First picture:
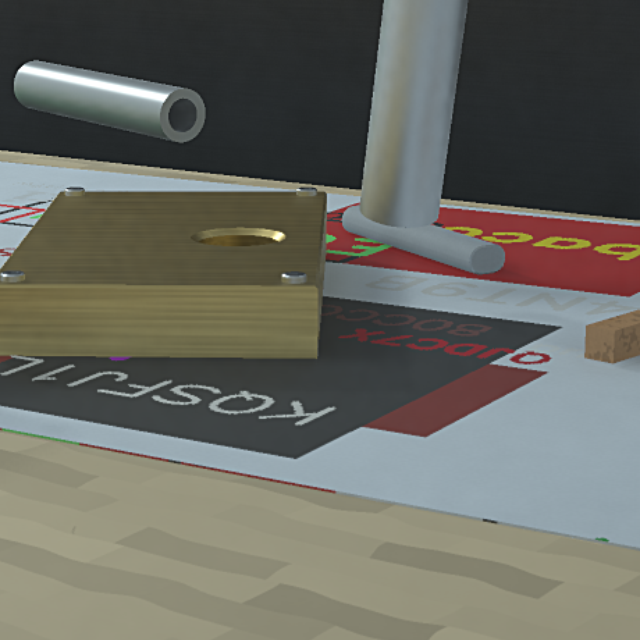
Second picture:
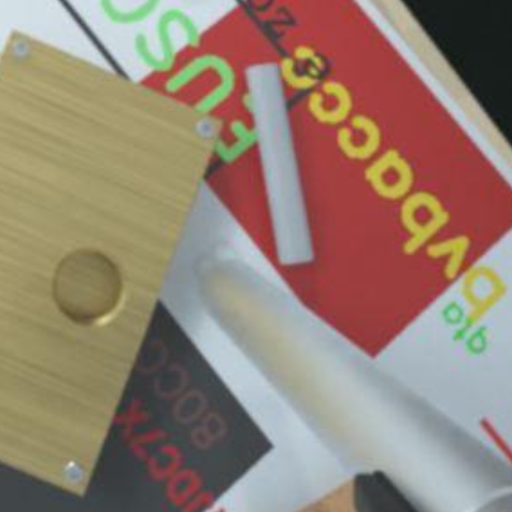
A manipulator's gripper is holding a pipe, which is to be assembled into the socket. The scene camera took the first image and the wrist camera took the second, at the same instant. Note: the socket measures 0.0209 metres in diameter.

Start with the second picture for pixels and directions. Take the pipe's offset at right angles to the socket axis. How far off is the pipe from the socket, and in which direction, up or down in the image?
1.4 mm down
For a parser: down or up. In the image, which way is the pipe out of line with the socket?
down
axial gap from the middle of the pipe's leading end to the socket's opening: 3.5 mm
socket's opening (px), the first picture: (238, 236)
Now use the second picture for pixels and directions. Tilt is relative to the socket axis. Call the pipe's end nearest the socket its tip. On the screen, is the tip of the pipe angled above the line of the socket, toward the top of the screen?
Yes
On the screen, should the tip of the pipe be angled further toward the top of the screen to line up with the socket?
No
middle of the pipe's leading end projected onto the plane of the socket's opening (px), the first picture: (398, 225)
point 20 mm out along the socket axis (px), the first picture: (237, 158)
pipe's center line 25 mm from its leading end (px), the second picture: (261, 320)
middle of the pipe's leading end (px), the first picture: (398, 211)
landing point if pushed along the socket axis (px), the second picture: (226, 289)
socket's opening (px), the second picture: (90, 286)
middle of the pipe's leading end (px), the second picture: (229, 290)
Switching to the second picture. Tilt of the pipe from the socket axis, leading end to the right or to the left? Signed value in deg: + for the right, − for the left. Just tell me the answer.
0
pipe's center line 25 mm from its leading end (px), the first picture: (410, 120)
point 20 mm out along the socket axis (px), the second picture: (100, 292)
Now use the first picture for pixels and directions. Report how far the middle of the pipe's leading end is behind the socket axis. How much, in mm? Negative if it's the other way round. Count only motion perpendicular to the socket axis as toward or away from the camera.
14.9
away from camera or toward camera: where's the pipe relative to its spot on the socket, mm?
away from camera, 14.9 mm
